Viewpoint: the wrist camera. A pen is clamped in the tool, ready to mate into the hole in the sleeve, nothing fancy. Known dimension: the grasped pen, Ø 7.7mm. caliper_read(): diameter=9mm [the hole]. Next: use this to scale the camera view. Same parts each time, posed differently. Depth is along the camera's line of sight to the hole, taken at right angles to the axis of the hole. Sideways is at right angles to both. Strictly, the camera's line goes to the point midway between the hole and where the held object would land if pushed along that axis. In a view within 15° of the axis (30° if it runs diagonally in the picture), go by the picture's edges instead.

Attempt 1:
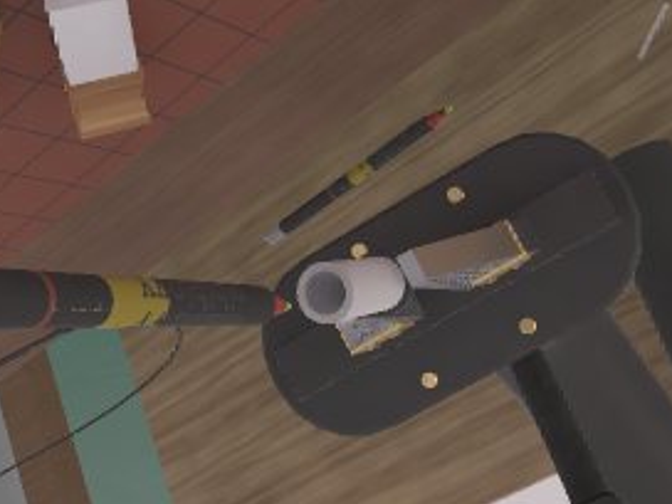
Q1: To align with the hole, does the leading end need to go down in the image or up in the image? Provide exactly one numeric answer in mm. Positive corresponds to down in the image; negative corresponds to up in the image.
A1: -1

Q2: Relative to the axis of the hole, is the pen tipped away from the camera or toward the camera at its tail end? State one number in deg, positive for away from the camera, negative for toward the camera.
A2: -1

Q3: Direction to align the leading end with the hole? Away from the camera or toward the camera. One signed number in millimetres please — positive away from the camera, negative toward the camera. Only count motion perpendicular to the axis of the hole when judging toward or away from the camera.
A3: -8

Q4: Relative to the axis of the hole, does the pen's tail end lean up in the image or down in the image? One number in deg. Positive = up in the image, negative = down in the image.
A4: 5
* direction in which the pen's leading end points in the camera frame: [0.32, 0.01, 0.95]
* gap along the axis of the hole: 0 mm

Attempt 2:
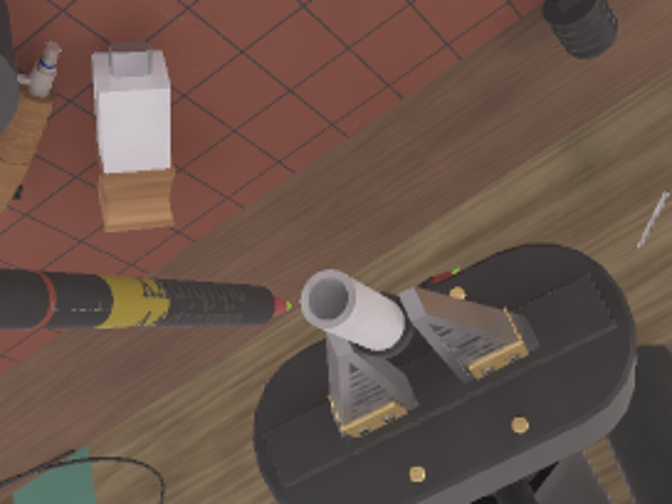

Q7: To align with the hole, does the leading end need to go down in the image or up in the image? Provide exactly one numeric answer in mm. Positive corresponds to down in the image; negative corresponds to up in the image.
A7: -5

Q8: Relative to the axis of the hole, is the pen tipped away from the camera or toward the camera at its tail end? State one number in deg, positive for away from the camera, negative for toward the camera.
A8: -4

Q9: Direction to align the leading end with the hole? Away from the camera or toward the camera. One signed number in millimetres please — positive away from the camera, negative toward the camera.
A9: -4

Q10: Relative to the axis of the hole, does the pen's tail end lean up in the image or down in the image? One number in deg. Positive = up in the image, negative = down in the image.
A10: -9
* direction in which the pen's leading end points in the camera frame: [0.32, 0.01, 0.95]
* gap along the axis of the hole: 5 mm
